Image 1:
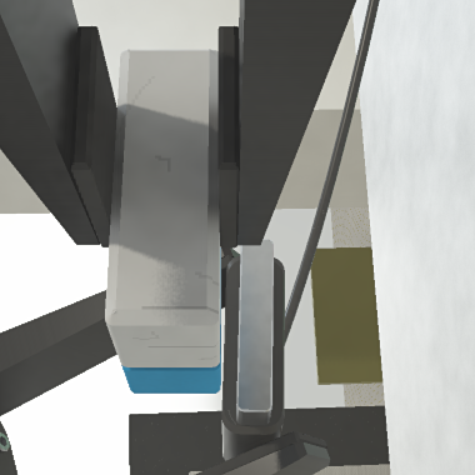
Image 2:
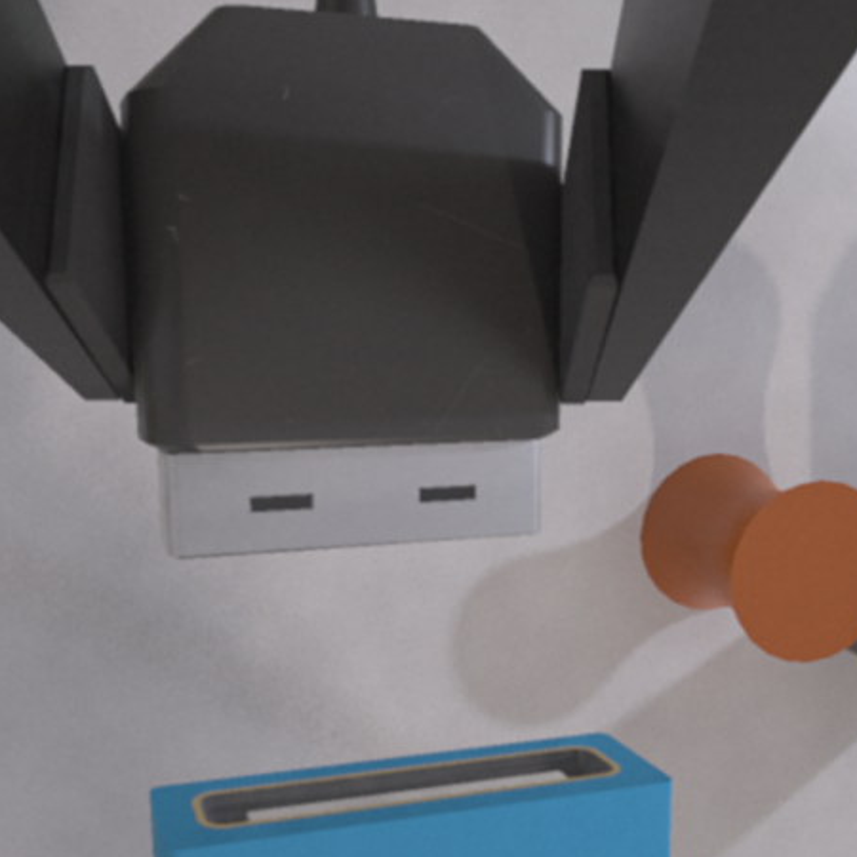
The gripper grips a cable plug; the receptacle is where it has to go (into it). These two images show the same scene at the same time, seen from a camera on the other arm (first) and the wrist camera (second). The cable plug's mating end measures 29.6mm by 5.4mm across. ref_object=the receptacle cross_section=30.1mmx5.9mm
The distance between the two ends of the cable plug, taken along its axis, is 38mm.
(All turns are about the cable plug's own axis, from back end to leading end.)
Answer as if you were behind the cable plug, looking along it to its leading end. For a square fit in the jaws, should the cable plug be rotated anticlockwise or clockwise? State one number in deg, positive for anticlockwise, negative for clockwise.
-20

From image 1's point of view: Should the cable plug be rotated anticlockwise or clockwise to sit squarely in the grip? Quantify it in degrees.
20 degrees anticlockwise

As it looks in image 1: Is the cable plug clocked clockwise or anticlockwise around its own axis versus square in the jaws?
Clockwise

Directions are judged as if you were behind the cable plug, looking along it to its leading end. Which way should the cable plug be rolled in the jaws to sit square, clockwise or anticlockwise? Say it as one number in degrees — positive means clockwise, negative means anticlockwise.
20
